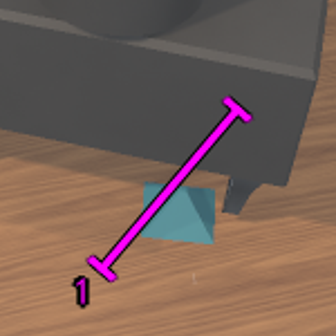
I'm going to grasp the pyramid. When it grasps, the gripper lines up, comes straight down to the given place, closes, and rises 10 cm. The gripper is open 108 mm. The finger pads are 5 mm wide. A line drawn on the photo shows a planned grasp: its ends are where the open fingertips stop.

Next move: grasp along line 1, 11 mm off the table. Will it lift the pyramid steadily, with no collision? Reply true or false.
false
